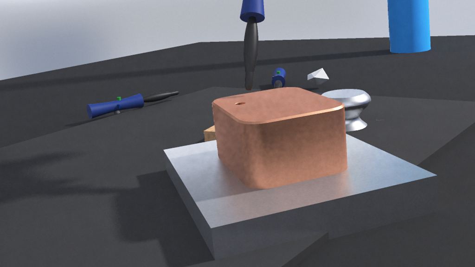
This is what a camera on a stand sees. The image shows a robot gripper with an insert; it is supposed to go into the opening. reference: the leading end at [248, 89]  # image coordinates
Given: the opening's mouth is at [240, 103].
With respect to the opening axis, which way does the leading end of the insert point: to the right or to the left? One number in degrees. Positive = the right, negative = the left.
-9
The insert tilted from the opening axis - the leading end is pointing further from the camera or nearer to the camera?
nearer
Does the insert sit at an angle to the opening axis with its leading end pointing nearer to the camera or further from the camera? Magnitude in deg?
nearer, 29 degrees
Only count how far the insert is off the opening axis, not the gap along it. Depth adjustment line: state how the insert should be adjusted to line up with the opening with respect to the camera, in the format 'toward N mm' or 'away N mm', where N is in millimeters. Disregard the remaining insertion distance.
toward 14.8 mm
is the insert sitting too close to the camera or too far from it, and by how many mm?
too far from the camera, 14.8 mm
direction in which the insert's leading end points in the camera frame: [-0.05, 0.97, -0.22]
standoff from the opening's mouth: 2.7 mm
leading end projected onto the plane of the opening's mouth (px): [249, 95]
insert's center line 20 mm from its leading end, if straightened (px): [244, 44]
